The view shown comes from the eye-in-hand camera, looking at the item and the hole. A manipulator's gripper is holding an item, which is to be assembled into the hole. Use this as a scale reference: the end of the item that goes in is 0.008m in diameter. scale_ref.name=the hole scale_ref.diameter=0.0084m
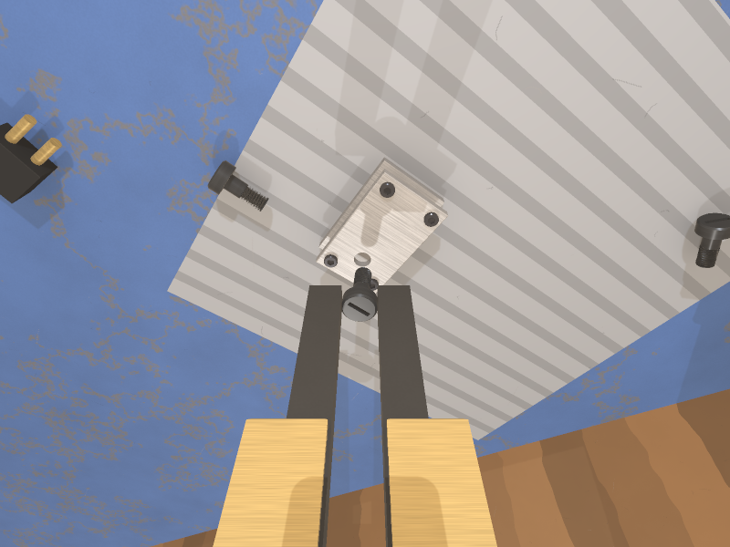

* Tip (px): (363, 273)
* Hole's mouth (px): (362, 259)
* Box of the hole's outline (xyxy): [353, 252, 371, 266]
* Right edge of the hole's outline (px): (371, 260)
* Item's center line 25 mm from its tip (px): (359, 308)
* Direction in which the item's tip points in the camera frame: [0.07, -0.58, 0.81]
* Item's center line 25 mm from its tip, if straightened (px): (361, 308)
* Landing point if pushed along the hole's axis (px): (364, 259)
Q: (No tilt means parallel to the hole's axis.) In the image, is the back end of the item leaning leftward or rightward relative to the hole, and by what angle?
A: Leftward, 2.3°
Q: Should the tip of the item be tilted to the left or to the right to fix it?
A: The tip should be tilted to the left.
